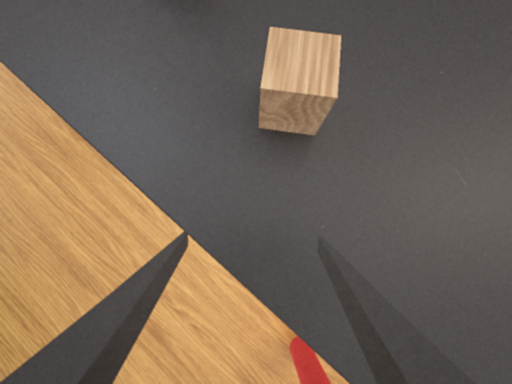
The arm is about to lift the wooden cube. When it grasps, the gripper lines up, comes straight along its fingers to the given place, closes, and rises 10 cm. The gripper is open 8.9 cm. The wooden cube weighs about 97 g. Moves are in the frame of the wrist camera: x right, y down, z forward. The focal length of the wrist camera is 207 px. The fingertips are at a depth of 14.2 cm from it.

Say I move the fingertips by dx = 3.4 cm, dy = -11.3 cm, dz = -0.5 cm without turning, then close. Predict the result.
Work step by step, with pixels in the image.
Open fingertips: [236, 69] and [370, 74]
Their height above the table: 6.5 cm
Way in: clear.
Between the pads: nothing. They close 0.9 cm short of it.
Answer: The fingers miss it, and close on air.
